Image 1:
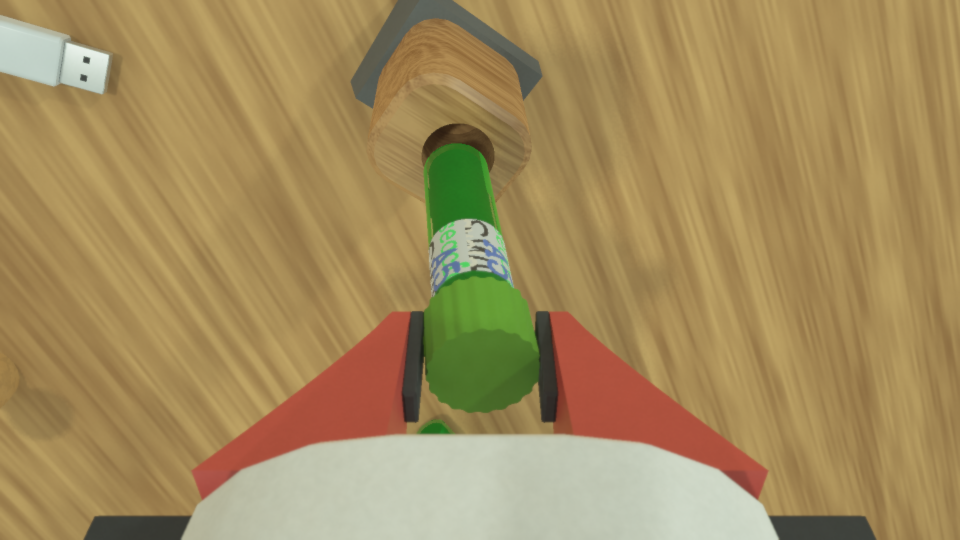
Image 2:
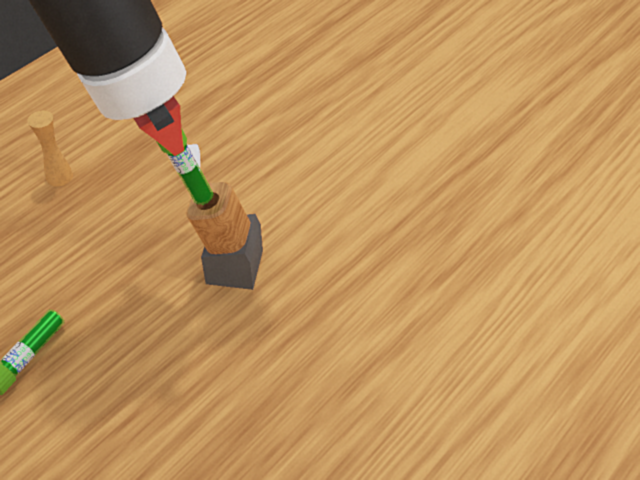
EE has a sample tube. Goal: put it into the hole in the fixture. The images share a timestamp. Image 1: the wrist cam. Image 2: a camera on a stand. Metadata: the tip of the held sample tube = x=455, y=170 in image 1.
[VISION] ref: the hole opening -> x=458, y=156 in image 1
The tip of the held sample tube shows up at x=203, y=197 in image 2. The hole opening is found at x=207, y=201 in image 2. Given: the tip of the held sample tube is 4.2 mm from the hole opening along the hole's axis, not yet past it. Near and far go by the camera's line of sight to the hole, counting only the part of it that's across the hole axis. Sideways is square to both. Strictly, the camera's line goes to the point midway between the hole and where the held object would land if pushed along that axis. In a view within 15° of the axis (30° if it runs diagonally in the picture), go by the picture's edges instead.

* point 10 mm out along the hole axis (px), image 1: x=458, y=177
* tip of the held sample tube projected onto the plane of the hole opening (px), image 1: x=455, y=161
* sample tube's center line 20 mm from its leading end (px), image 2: x=193, y=178
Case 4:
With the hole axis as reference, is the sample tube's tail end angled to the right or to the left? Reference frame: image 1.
right
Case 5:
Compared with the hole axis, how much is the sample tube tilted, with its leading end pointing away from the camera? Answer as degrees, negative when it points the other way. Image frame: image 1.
0
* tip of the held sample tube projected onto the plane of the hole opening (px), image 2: x=206, y=201
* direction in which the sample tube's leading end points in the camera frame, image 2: [0.27, 0.62, 0.74]
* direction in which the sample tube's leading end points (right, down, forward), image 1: [-0.09, -0.59, 0.80]
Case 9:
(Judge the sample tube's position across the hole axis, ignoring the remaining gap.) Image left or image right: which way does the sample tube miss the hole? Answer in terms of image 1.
Image left
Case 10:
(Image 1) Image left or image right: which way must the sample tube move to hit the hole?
Image right
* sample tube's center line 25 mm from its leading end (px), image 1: x=463, y=228
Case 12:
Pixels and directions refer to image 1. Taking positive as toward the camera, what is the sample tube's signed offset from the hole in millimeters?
-1.3 mm
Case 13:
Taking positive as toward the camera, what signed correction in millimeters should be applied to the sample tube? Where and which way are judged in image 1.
+1.3 mm
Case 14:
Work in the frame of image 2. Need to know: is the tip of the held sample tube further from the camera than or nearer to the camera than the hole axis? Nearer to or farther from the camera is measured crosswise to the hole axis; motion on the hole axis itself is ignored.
further
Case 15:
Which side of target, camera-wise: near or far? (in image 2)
Far.
